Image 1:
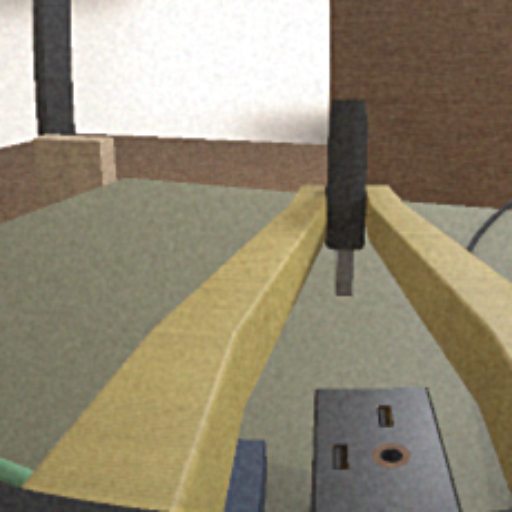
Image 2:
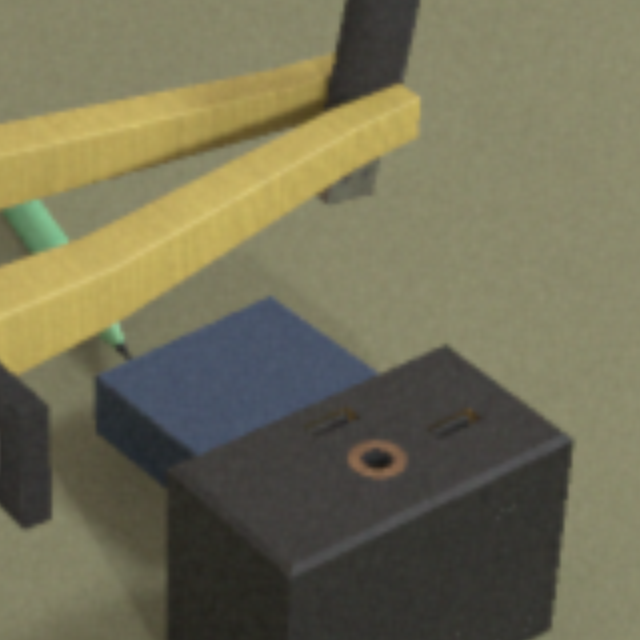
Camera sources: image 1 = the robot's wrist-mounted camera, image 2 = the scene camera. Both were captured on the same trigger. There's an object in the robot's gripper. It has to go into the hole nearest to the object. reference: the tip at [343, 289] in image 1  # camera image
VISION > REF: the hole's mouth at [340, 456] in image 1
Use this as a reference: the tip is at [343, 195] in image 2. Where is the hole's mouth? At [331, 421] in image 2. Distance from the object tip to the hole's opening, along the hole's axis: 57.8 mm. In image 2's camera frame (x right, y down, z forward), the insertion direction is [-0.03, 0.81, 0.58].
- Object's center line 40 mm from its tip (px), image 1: [347, 136]
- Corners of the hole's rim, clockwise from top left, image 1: [332, 444], [347, 443], [349, 469], [332, 469]
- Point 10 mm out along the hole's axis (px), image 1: [340, 432]
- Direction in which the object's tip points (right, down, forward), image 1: [-0.02, 1.00, 0.07]
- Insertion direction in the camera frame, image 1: [-0.01, 0.97, 0.22]
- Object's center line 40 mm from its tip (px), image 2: [379, 16]
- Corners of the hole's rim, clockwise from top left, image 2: [300, 426], [346, 405], [361, 417], [315, 438]
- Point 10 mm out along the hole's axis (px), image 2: [333, 384]
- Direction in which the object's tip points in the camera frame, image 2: [-0.16, 0.84, 0.51]
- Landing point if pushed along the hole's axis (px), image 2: [331, 421]
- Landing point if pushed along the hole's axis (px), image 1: [340, 456]
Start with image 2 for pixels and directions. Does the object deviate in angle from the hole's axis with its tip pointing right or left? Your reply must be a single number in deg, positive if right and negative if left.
-7.4
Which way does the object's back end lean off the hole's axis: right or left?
Right
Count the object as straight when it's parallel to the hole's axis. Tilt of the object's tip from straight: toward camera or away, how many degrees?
Toward, 4.9°
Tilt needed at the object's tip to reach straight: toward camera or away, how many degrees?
Away, 4.9°
